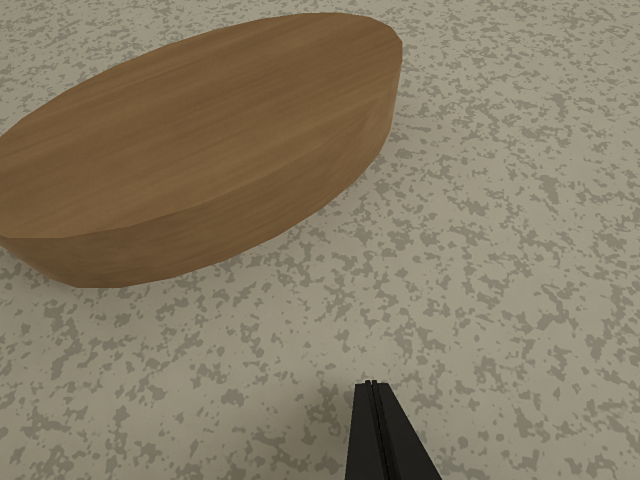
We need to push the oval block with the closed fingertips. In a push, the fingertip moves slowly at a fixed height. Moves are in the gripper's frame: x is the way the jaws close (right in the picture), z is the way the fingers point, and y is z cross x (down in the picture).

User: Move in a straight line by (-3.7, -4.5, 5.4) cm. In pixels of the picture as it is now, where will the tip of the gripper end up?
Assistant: (241, 178)

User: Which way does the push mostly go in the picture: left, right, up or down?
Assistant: up

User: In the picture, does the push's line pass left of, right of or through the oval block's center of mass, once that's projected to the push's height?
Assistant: Through it

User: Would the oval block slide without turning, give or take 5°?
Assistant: Yes.
